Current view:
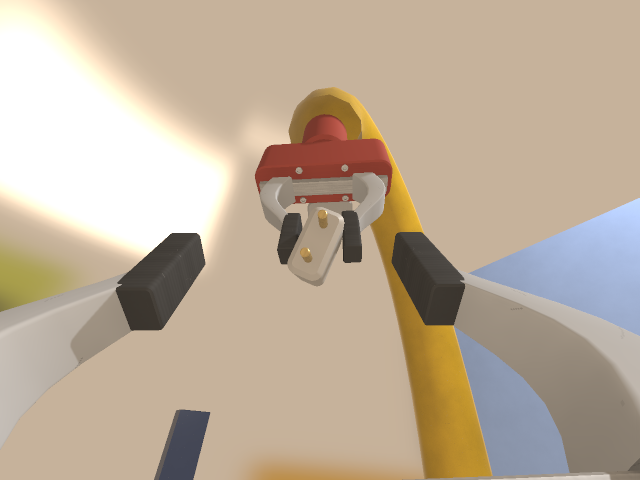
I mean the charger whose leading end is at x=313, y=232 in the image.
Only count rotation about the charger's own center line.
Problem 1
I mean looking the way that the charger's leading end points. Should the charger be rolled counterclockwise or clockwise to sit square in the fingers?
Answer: clockwise
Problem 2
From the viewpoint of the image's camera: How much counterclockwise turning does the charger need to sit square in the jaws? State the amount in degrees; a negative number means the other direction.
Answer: 25
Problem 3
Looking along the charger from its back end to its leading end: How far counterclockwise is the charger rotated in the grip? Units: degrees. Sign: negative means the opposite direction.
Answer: 25
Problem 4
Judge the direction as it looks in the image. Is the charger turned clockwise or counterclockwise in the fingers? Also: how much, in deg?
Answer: 25° clockwise
